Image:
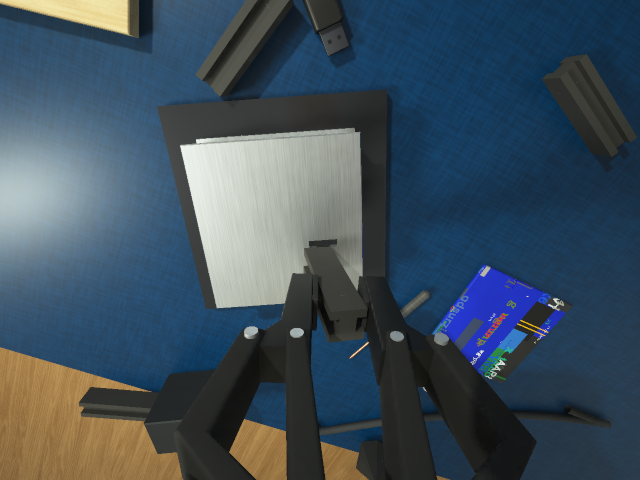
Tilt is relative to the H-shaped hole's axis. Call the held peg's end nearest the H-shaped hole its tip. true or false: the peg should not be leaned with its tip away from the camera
false
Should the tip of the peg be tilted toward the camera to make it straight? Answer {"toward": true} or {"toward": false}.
{"toward": false}
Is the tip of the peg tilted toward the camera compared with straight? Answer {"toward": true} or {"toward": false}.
{"toward": true}
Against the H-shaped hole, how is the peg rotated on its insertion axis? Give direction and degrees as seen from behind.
Clockwise 7°
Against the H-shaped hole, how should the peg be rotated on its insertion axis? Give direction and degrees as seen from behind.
Anticlockwise 7°
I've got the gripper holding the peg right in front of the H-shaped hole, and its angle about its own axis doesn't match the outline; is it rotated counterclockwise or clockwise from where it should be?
It's rotated 7° clockwise from where it should be.
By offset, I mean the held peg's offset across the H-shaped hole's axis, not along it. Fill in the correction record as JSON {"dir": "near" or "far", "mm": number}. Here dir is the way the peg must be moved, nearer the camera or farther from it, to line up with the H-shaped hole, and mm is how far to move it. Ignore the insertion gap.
{"dir": "near", "mm": 2.4}
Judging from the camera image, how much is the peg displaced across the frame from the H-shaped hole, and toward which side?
4.0 mm toward the left
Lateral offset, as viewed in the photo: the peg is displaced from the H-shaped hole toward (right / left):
Left
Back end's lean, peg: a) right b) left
a
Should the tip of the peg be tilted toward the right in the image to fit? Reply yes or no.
yes
